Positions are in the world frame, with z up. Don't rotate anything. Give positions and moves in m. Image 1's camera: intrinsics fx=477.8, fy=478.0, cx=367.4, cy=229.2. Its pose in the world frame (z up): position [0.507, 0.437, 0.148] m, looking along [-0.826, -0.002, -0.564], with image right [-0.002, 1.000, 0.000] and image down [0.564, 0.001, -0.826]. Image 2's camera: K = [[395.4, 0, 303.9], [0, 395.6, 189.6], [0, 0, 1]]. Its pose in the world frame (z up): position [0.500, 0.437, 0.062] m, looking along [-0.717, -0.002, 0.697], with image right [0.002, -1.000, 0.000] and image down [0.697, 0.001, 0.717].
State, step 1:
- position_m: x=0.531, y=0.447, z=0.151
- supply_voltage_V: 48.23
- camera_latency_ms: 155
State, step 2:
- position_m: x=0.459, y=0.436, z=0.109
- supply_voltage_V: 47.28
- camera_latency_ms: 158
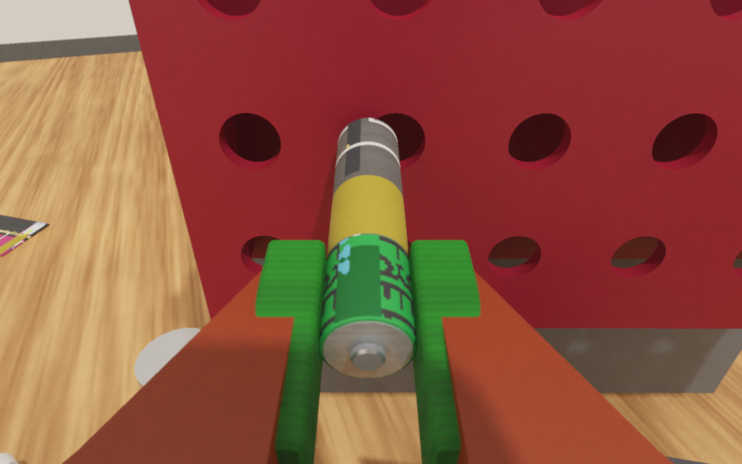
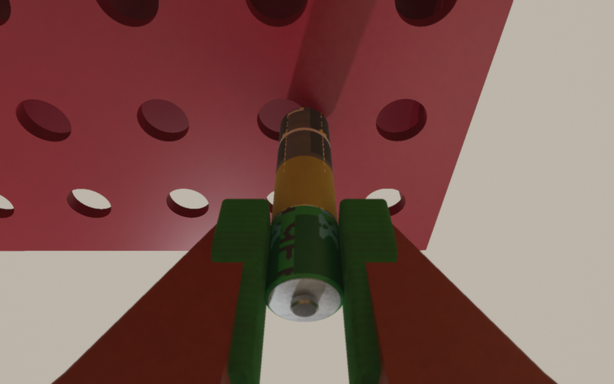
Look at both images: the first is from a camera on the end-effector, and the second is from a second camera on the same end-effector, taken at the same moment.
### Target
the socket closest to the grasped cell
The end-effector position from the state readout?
x=0.459, y=0.436, z=0.109

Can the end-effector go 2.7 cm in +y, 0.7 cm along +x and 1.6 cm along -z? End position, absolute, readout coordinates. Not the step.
x=0.466, y=0.463, z=0.093

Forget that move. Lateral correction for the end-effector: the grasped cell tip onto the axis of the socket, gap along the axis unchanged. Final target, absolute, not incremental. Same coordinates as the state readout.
x=0.459, y=0.441, z=0.108

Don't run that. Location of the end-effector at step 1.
x=0.531, y=0.447, z=0.151
